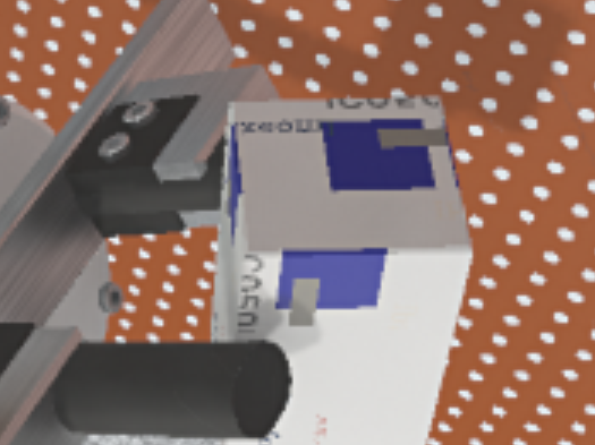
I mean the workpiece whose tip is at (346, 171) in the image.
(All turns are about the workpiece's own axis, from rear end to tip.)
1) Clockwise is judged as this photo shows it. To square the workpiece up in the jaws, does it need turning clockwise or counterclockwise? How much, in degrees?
clockwise, 29°
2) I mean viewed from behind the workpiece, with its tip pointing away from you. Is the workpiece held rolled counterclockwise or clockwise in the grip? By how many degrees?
clockwise, 29°
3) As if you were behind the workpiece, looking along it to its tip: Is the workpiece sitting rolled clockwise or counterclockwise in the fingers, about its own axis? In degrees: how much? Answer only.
clockwise, 29°
